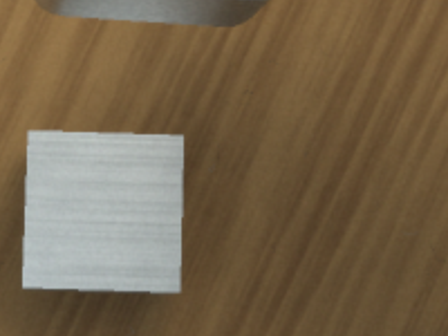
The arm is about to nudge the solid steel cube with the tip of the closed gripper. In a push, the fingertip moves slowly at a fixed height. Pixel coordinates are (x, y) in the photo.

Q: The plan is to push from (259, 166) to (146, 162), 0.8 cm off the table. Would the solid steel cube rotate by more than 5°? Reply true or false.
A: true
